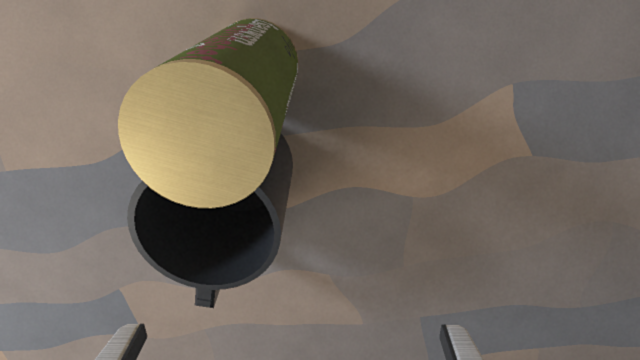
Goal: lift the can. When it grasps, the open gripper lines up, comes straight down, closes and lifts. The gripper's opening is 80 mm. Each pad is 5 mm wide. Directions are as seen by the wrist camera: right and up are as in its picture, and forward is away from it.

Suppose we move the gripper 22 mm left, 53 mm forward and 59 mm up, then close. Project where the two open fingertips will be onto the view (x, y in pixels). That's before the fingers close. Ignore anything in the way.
(147, 135) and (346, 133)

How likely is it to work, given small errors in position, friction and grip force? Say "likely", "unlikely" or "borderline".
borderline
